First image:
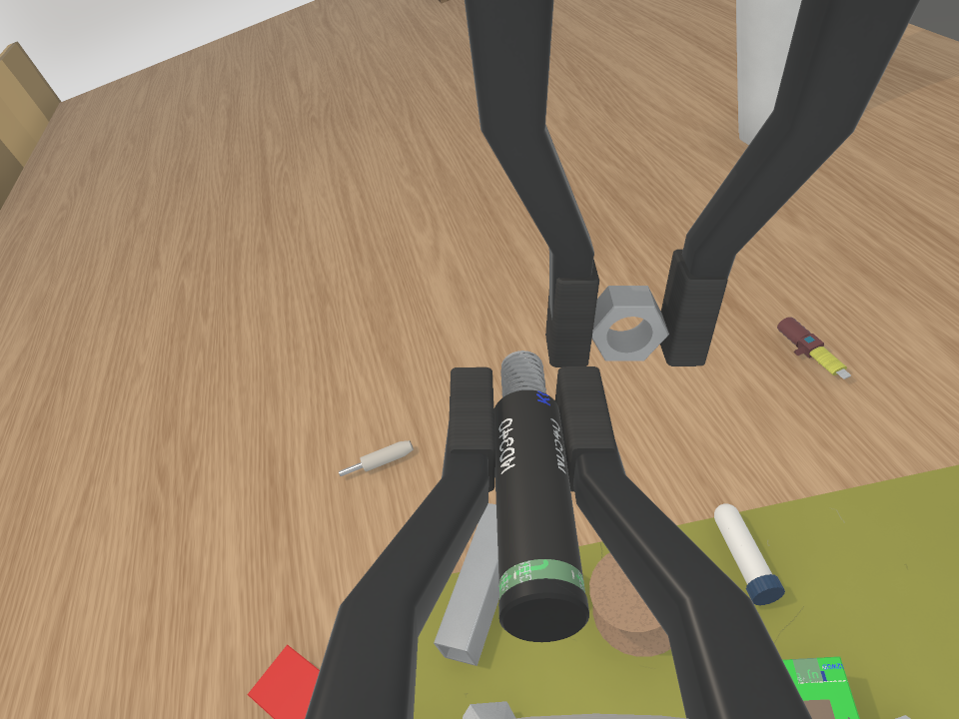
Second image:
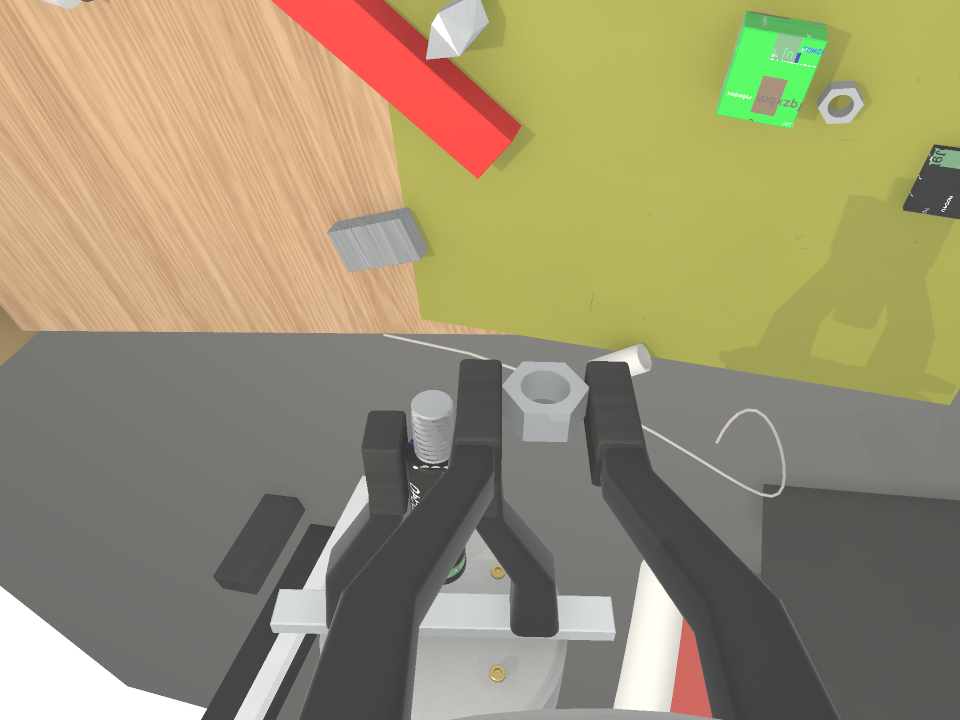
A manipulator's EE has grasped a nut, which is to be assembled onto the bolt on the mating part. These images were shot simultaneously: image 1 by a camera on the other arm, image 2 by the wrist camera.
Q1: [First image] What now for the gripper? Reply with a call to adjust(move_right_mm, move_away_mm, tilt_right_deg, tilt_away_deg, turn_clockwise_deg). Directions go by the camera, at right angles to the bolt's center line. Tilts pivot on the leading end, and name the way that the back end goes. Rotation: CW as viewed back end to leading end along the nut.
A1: adjust(-25.6, 0.6, 0, 0, 0)
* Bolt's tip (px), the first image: (521, 365)
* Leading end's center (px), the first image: (629, 335)
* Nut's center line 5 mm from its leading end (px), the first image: (626, 322)
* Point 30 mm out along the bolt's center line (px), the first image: (515, 293)
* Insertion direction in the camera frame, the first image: [0.01, 0.64, -0.77]
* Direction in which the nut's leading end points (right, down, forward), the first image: [0.00, 0.64, -0.77]
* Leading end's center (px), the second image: (542, 415)
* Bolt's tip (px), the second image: (431, 403)
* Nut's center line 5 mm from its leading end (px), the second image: (544, 398)
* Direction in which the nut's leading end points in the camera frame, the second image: [-0.01, 0.76, 0.65]
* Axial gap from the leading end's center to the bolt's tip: 3 mm
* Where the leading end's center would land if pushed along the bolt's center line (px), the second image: (541, 425)
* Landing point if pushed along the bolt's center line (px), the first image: (632, 343)
